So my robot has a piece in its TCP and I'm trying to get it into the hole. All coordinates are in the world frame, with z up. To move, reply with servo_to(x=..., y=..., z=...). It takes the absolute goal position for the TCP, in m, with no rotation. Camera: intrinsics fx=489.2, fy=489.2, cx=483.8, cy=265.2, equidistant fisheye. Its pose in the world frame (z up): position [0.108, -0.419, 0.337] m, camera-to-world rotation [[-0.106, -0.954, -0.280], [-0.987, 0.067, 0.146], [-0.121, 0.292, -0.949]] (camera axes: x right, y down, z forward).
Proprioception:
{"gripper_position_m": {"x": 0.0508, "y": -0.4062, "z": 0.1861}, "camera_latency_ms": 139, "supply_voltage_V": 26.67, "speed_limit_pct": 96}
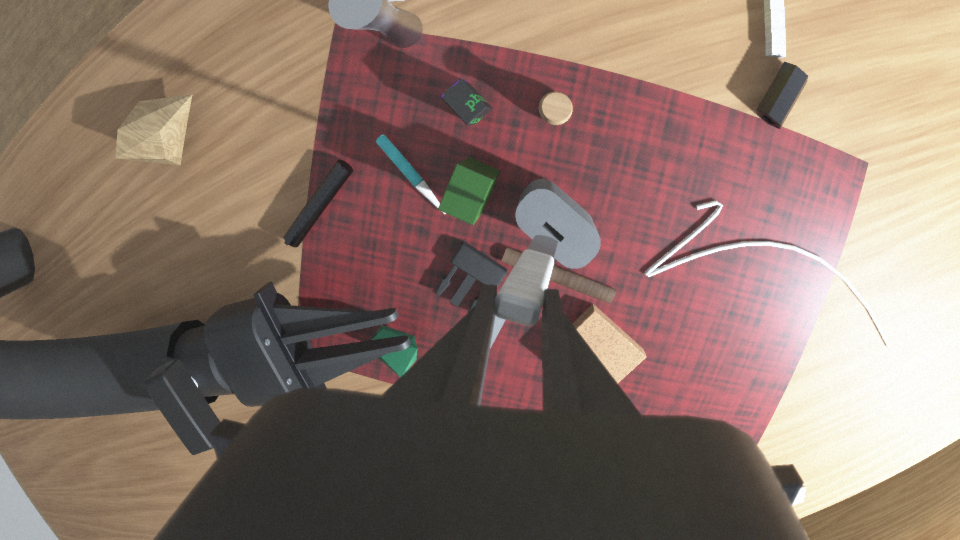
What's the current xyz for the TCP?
{"x": 0.0508, "y": -0.4062, "z": 0.1861}
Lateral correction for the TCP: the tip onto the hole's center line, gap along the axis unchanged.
servo_to(x=0.0487, y=-0.4097, z=0.1861)
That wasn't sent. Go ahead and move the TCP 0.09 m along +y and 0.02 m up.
servo_to(x=0.0508, y=-0.3162, z=0.2061)
